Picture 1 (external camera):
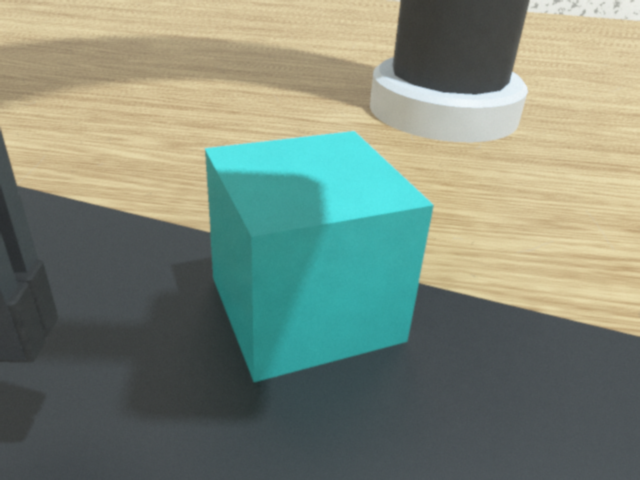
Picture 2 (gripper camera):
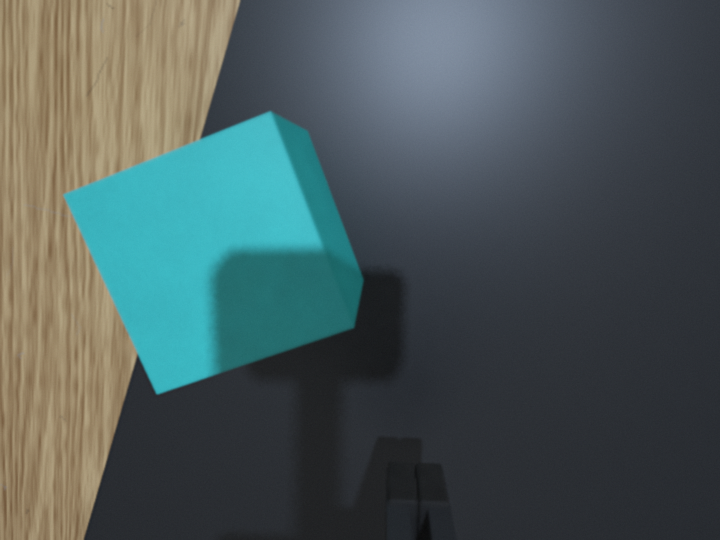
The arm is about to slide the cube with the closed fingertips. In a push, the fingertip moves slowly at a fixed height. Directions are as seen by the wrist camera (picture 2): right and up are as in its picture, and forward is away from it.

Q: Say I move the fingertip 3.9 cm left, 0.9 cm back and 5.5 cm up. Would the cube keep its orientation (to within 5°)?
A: Yes

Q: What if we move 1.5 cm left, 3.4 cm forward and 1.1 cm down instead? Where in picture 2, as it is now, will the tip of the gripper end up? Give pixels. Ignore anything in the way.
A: [359, 484]

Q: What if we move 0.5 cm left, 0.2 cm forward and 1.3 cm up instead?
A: [396, 448]

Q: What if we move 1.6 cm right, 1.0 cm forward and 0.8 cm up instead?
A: [462, 454]

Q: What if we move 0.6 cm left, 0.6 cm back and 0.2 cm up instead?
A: [392, 500]

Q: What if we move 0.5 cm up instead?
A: [413, 480]

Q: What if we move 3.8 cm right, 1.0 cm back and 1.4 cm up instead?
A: [566, 458]
